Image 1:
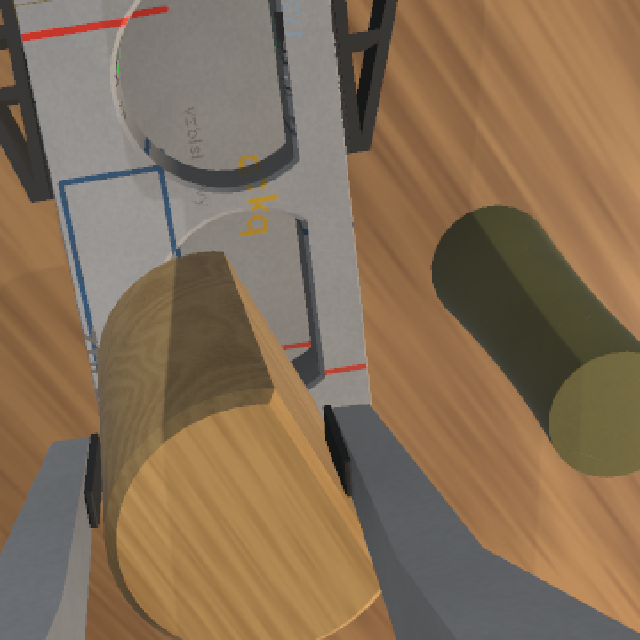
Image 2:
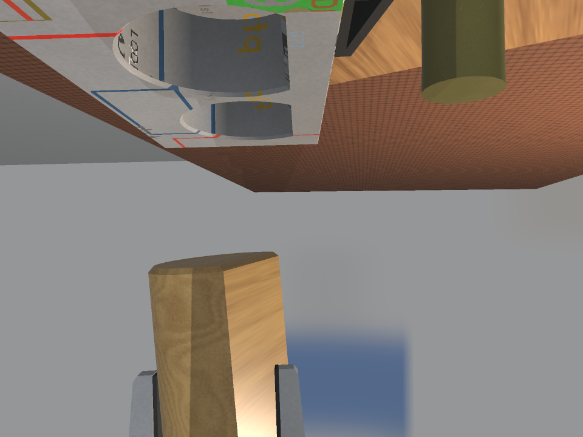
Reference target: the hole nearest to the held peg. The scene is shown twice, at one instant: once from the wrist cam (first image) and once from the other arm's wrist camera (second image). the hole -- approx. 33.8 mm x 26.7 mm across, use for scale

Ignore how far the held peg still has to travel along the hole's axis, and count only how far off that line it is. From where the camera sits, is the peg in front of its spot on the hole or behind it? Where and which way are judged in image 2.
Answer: in front
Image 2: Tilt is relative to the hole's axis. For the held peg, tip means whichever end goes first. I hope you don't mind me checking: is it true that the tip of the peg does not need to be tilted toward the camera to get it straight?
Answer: Yes
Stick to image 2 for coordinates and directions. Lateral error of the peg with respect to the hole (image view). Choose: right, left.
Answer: Left
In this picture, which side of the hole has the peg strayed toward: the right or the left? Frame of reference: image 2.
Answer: It has strayed toward the left.
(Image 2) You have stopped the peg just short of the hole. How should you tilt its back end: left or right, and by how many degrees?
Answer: Left, 4°
